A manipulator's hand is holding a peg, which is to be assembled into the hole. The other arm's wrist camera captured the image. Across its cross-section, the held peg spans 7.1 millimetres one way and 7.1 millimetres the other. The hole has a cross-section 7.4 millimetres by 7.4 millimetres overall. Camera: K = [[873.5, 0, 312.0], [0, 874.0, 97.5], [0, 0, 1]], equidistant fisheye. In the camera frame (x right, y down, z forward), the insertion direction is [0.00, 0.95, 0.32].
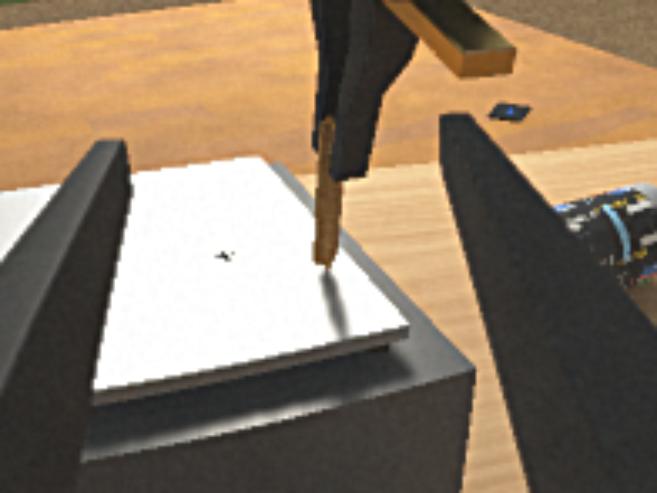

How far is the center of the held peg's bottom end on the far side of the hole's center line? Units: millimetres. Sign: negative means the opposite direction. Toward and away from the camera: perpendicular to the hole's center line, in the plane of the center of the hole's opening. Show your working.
Tip at (324, 262), hole at (224, 255)
Gap along the axis ≈ 1.7 mm
Pushed straight in, it lands at (324, 268)
Its miss has a component of 14.5 px toward the camera
Scale that way ≈ 1.7 px/mm
Offset = 14.5 / 1.7 = 8.5 mm
=> -8.5
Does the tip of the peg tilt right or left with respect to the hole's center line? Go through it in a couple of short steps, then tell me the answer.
Tip at (324, 262)
30 mm back along its center line: (330, 170)
If it were straight, that would be at (324, 164)
The difference has a component of 5.3 px right
At about 3.77 px/mm, that's 5.3 / 3.77 = 1.4 mm
Its upper end leans asin(1.4 / 30) = 3° that way, so its tip points left
=> Left
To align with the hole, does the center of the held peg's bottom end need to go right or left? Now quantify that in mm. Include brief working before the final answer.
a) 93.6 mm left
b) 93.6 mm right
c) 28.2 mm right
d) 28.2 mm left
Tip at (324, 262), hole at (224, 255)
Gap along the axis ≈ 1.7 mm
Pushed straight in, it lands at (324, 268)
Its miss has a component of 99.1 px right
Scale that way ≈ 3.51 px/mm
Offset = 99.1 / 3.51 = 28.2 mm
=> d
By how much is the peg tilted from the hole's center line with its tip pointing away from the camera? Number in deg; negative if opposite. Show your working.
If it were straight, the peg would be seen about 61° from end-on
It's seen about 54° from end-on
Its upper end leans 61 - 54 = 7° toward the camera, so its tip points away from the camera
=> 7
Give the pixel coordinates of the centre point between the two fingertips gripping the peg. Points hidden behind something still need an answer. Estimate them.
(338, 161)
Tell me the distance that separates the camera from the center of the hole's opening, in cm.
25.5 cm
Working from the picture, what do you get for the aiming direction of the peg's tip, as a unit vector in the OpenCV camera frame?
[-0.05, 0.90, 0.43]
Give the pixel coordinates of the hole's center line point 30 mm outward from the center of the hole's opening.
(220, 160)
